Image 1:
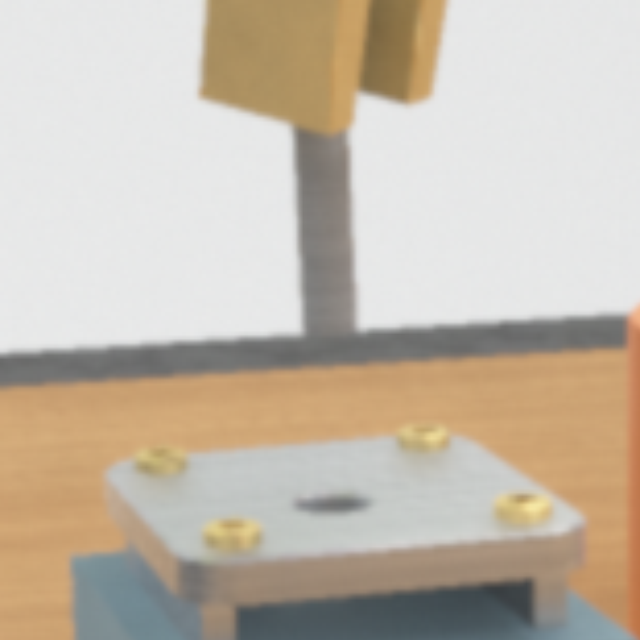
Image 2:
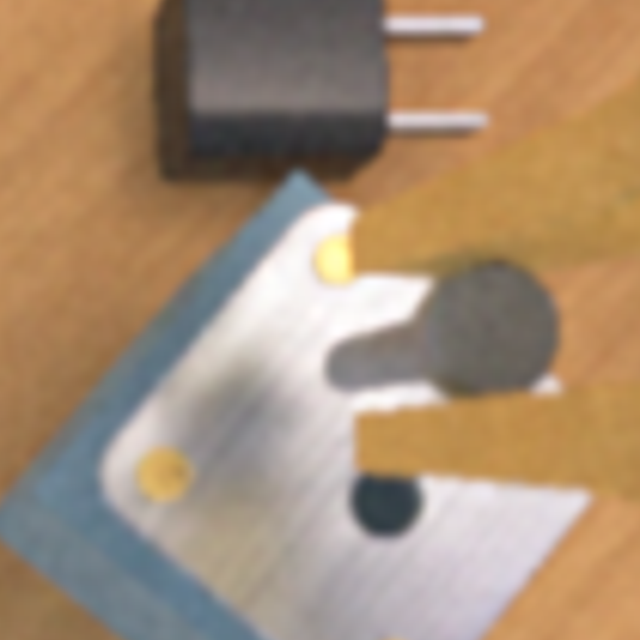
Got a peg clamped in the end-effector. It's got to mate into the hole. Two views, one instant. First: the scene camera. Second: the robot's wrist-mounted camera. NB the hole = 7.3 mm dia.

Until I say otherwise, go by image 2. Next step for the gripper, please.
Swing the peg's back end 4 degrees toward the top of the picture, pivoting on its tip. Move the peg 12.8 mm toward the bottom of the picture and 3.7 mm away from the viewer. Then push it straight in.
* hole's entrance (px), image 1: [332, 502]
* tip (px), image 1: [330, 328]
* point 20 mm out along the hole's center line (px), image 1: [328, 288]
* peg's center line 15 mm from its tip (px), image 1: [322, 174]
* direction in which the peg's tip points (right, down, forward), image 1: [0.08, 0.95, 0.30]
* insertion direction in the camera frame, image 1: [0.05, 0.97, 0.24]
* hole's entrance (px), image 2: [387, 500]
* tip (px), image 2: [351, 365]
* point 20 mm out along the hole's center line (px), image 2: [460, 486]
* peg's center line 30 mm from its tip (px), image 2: [480, 334]
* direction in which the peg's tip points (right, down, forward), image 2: [-0.17, -0.05, 0.98]
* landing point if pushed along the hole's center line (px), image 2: [310, 385]
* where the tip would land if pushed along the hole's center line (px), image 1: [332, 467]
